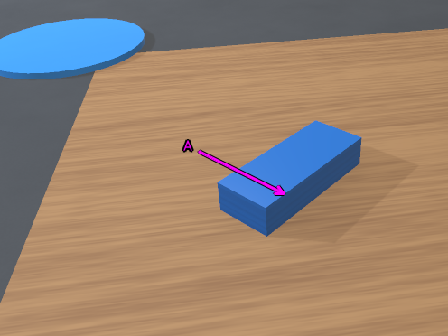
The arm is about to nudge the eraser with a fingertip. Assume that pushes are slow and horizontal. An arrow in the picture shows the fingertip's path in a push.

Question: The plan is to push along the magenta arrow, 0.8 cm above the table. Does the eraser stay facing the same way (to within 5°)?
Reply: No
